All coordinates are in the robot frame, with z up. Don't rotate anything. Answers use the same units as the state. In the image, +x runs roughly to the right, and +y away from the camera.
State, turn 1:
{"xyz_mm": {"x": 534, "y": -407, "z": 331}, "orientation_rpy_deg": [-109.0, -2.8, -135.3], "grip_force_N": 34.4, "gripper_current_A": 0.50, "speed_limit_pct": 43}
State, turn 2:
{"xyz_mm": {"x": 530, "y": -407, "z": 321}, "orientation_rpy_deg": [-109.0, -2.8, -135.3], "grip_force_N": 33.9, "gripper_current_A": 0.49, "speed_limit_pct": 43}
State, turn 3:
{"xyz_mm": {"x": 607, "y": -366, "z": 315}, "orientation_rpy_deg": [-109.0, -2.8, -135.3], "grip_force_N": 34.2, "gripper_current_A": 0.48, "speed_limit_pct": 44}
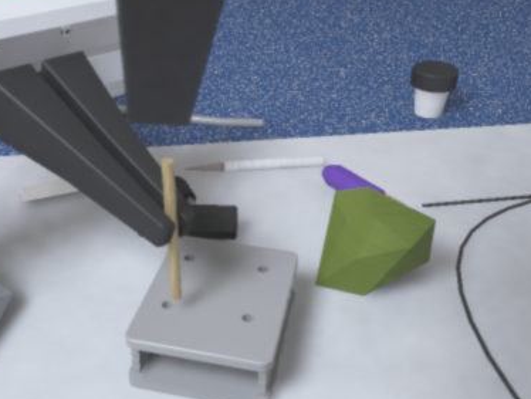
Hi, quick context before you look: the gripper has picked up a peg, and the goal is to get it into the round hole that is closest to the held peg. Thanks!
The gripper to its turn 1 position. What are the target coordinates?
{"x": 534, "y": -407, "z": 331}
